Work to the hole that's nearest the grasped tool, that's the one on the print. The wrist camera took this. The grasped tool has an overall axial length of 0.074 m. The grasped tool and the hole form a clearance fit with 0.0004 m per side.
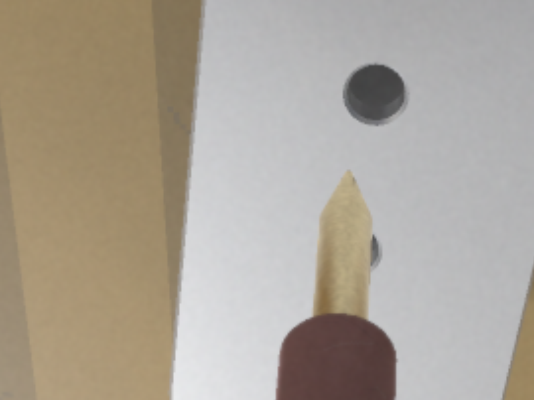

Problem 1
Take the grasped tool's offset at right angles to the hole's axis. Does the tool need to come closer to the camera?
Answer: Yes.

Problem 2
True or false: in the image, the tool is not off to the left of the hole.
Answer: False

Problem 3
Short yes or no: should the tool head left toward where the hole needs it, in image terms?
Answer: No

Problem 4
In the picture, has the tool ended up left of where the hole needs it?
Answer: Yes

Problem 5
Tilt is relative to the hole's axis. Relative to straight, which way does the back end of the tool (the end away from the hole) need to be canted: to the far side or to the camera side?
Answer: Camera side
